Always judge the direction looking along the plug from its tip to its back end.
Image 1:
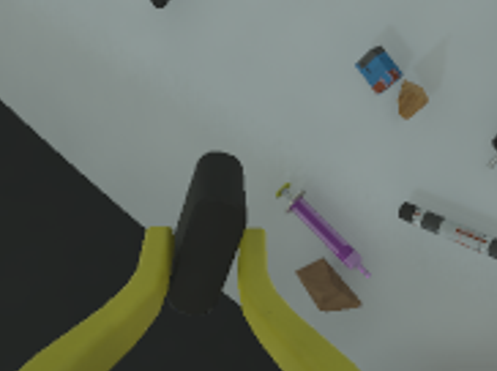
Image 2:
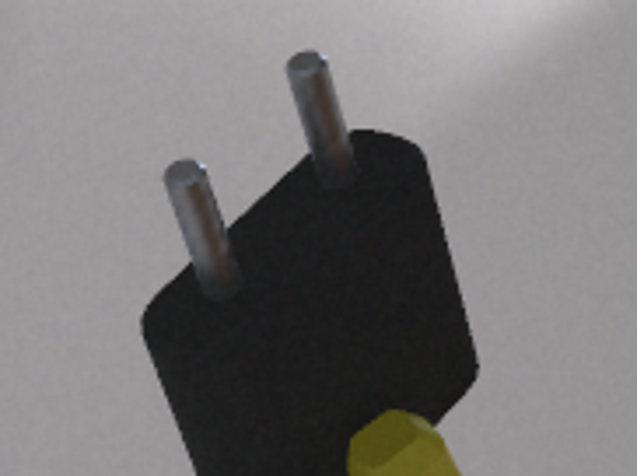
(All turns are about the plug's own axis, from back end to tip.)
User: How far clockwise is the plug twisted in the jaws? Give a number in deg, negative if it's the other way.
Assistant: -18
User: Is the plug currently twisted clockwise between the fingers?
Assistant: no
